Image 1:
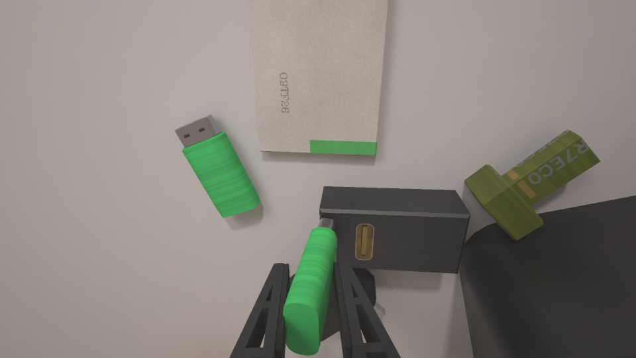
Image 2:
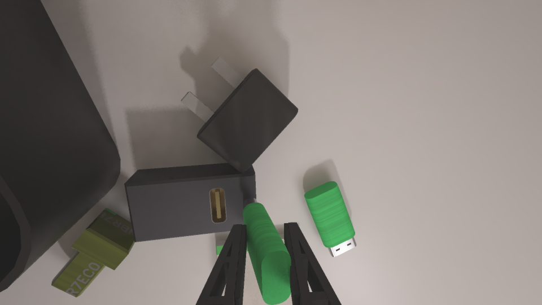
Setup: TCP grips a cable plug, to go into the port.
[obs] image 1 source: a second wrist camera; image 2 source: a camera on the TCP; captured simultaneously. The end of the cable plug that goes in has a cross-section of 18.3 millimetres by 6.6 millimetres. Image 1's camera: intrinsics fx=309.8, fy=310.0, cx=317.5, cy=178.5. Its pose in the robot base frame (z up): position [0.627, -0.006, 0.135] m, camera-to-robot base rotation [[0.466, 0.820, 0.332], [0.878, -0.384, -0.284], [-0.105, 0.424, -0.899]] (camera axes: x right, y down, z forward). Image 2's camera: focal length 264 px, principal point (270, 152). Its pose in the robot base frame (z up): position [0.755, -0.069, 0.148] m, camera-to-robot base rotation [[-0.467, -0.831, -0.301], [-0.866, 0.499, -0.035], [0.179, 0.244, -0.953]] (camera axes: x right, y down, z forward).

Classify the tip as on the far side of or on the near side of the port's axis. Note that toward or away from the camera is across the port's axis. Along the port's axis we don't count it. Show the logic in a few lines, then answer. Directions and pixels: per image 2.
Image 2: tip at (250, 214), port at (218, 205)
Image 1: tip at (327, 236), port at (364, 242)
Let g be the gap along the axis, d the offset away from image 2's camera, and s the offset to the right in image 2
s ≈ 15.8 mm
In image 2 it looks 4.6 mm out along the axis: 0.43 g + 0.9 d - 0.12 s = 4.6
In image 1 it looks -2.8 mm out along the axis: 0.6 g - 0.8 d - 0.04 s = -2.8
Solving: g = 3.7 mm, d = 5.5 mm
Final answer: far side
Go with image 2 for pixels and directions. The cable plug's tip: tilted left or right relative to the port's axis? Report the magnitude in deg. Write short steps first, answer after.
Tip at (250, 214)
30 mm back along its center line: (264, 249)
If it were straight, that would be at (258, 250)
The difference has a component of 6.1 px right
At about 2.5 px/mm, that's 6.1 / 2.5 = 2.4 mm
Its tail end leans asin(2.4 / 30) = 5° that way, so its tip points left
Final answer: left, 5°
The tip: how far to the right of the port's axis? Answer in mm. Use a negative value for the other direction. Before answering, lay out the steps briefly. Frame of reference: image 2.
Tip at (250, 214), port at (218, 205)
Gap along the axis ≈ 3.8 mm
Pushed straight in, it lands at (250, 211)
Its miss has a component of 31.2 px right
Scale that way ≈ 1.97 px/mm
Offset = 31.2 / 1.97 = 15.8 mm
Final answer: 15.8
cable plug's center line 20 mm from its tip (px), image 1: (318, 268)
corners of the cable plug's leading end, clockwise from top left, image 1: (319, 217), (335, 218), (334, 254), (320, 253)
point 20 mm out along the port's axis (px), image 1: (365, 274)
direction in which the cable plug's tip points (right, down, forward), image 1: [0.19, -0.42, 0.89]
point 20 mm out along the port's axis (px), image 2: (217, 226)
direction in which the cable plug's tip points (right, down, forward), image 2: [-0.26, -0.24, 0.94]
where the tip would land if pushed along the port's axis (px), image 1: (327, 231)
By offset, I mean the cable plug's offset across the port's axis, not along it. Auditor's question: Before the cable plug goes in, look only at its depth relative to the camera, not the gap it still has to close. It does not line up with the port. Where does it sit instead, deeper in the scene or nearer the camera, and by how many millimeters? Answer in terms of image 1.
Nearer the camera, 4.7 mm
